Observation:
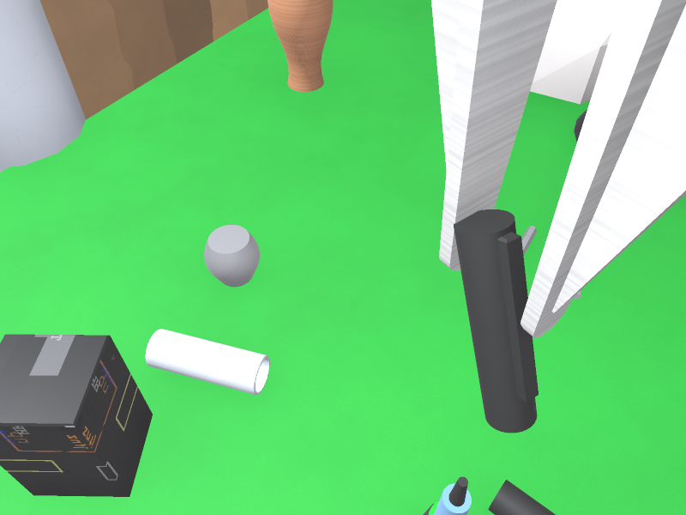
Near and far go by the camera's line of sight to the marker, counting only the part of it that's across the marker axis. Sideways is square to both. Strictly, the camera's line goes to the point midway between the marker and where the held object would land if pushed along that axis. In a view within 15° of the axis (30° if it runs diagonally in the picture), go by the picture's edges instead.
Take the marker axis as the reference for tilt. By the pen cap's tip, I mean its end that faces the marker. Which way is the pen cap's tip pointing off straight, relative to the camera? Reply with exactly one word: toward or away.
toward
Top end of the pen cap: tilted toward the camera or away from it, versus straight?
Away
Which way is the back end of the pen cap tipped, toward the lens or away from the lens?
Away from the lens
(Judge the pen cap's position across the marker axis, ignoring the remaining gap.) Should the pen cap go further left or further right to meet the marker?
left
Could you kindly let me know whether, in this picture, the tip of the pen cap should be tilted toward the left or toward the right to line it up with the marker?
The tip should be tilted toward the left.
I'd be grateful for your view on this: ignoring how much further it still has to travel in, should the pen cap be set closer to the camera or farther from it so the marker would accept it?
closer
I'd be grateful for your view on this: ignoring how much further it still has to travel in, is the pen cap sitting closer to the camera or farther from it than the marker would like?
farther
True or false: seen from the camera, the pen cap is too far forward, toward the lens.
False
